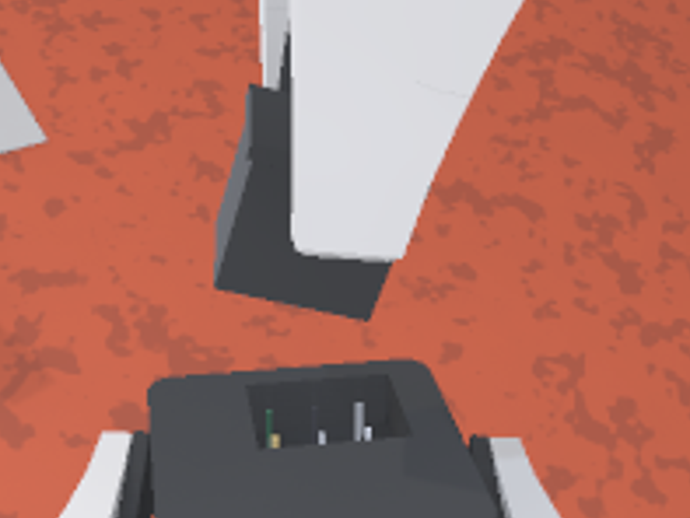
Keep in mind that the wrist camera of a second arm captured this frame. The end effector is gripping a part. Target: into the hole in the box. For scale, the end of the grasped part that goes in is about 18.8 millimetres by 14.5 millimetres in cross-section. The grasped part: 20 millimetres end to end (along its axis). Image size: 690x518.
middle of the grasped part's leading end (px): [289, 272]
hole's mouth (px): [326, 409]
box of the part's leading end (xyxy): [213, 224, 368, 323]
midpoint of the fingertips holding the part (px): [325, 206]
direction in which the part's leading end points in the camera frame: [-0.29, 0.79, 0.55]
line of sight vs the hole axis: 57°
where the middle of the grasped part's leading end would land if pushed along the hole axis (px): [290, 403]
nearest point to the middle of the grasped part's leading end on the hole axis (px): [328, 277]

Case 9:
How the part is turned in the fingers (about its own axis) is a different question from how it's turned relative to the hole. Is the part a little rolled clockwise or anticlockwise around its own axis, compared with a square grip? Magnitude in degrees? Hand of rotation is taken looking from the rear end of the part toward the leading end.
clockwise, 4°

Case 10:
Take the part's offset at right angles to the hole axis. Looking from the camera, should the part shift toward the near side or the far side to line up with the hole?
Near side

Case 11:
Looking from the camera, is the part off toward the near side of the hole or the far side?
Far side

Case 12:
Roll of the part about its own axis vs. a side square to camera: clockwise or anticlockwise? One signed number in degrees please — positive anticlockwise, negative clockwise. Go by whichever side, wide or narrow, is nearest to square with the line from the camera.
12

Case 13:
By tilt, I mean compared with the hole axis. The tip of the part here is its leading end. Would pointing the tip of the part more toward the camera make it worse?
No

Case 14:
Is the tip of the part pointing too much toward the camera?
No

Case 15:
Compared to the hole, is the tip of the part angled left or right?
Left.

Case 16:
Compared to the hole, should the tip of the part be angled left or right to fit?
Right.

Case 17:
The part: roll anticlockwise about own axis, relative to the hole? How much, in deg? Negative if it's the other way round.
-5

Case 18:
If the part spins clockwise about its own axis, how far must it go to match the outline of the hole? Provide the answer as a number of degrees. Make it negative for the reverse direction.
-5
